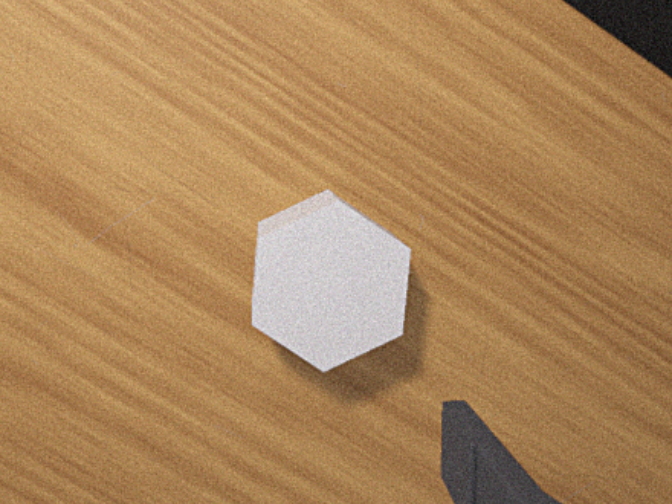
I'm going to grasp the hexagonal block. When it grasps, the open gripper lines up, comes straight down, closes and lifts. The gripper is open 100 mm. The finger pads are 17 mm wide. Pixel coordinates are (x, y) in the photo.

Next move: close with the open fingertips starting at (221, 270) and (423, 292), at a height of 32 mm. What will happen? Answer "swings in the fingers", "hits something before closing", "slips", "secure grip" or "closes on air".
secure grip
